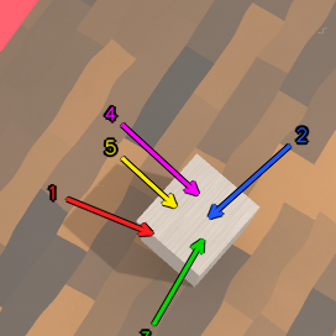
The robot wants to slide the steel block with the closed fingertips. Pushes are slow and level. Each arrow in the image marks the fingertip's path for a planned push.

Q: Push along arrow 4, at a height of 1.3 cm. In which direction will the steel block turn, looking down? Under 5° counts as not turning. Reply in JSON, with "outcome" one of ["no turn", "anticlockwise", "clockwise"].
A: {"outcome": "clockwise"}
